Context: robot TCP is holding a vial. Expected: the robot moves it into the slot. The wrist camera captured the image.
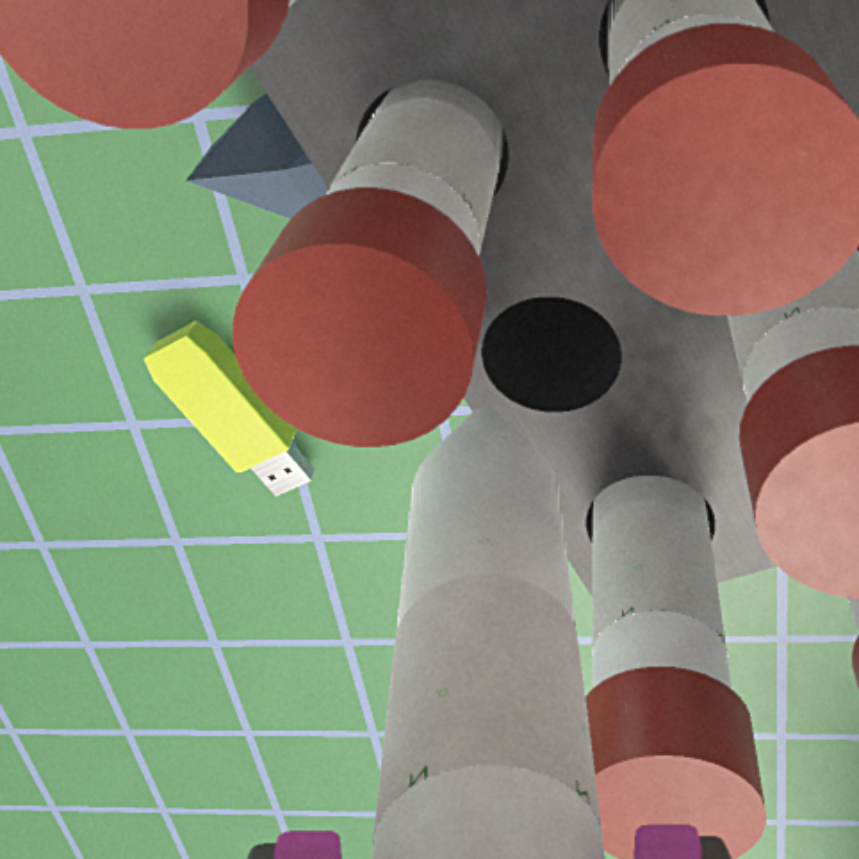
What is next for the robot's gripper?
Tilt the vial's rear end 6° left and 7° away from the camera, pivoting on its leading end. Move the vial 10 mm right and 7 mm towards the camera. Then guide it straight in.
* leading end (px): (484, 421)
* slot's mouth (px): (551, 356)
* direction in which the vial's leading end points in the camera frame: [-0.02, -0.35, 0.94]
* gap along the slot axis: 11 mm
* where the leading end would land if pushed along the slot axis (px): (491, 380)
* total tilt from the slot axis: 9°
